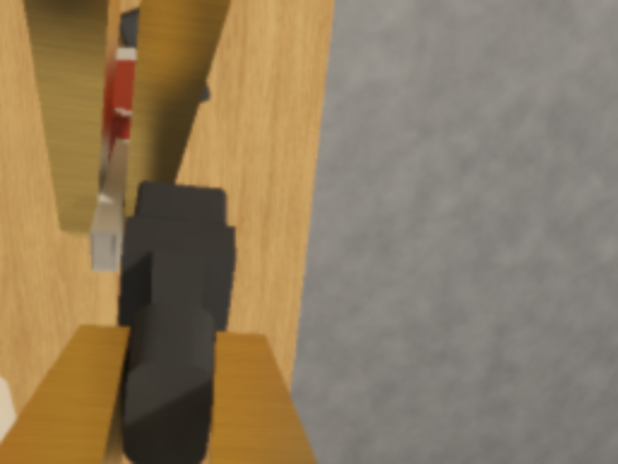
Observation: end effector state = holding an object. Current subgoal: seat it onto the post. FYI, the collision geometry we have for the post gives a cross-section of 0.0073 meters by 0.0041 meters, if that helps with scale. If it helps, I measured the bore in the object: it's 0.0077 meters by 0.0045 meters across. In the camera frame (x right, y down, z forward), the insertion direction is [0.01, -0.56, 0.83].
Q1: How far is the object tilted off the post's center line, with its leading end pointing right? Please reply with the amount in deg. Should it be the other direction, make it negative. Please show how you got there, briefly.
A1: Leading end at [178, 232]
30 mm back along its center line: [172, 340]
If it were straight, that would be at [165, 344]
The difference has a component of 6.1 px right
At about 7.83 px/mm, that's 6.1 / 7.83 = 0.8 mm
Its tail end leans asin(0.8 / 30) = 2° that way, so its leading end points left
So: -2
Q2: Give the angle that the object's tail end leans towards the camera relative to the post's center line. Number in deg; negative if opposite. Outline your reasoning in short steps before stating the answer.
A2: If it were straight, the object would be seen about 29° from end-on
It's seen about 27° from end-on
Its tail end leans 29 - 27 = 2° closer to the camera, so its leading end points farther from the camera
So: 2
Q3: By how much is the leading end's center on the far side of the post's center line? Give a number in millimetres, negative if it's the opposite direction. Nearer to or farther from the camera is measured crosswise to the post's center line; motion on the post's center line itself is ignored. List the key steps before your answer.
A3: Leading end at [178, 232], post at [103, 253]
Gap along the axis ≈ 0.5 mm
Pushed straight on, it lands at [178, 230]
Its miss has a component of 36.5 px closer to the camera
Scale that way ≈ 5.56 px/mm
Offset = 36.5 / 5.56 = 6.6 mm
So: -6.6
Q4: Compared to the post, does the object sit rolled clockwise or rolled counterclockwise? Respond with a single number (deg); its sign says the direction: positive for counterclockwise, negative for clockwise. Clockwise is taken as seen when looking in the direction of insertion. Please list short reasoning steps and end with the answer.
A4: Across its leading end, its midline runs from [135, 228] to [221, 236]
Matched to the post, that would run from [135, 230] to [221, 234]
So it's rolled about 3° clockwise
So: -3
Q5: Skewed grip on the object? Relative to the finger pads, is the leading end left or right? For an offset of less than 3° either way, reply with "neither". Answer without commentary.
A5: neither
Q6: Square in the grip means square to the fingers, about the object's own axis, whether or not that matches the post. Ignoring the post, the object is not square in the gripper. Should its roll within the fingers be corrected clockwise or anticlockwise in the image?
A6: Anticlockwise
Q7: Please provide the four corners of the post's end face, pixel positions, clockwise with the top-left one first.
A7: [93, 236], [112, 237], [112, 270], [94, 269]
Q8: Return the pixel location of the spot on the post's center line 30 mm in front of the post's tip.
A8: [74, 367]
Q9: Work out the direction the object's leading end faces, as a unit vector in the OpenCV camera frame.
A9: [-0.03, -0.54, 0.84]
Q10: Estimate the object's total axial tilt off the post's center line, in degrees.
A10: 2
